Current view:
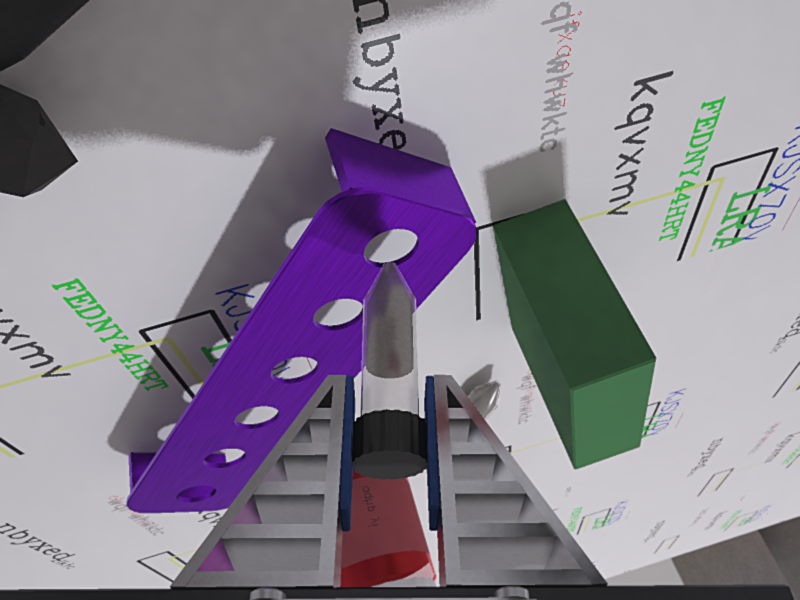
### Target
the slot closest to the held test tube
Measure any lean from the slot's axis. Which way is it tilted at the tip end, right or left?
right
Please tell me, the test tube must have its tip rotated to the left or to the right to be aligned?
To the left.
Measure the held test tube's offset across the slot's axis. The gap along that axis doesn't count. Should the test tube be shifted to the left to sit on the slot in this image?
No
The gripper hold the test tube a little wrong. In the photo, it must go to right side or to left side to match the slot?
Right side
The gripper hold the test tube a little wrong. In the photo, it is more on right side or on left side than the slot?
Left side
